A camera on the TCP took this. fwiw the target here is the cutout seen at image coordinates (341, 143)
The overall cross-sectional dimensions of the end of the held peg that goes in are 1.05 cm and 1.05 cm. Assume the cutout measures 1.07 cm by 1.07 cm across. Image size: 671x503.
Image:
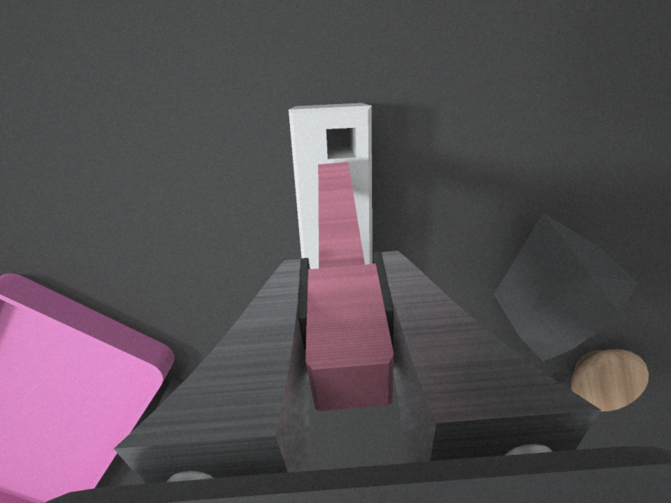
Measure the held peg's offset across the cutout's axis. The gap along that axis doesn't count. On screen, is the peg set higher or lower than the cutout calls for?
lower

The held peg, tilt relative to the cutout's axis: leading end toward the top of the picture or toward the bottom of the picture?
Up

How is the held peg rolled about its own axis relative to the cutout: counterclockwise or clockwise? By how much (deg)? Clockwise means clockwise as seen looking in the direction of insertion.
2° counterclockwise

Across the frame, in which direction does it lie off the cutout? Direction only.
left
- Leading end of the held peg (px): (334, 176)
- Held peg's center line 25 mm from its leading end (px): (337, 213)
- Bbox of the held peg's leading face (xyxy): [318, 161, 349, 191]
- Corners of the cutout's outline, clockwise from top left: (326, 129), (355, 127), (356, 157), (327, 159)
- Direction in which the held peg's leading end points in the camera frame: [-0.04, -0.60, 0.80]
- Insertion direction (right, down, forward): [-0.04, -0.39, 0.92]
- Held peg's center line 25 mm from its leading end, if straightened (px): (336, 194)
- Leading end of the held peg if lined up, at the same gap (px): (342, 146)
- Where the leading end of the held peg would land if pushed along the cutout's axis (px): (333, 172)
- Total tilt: 14°
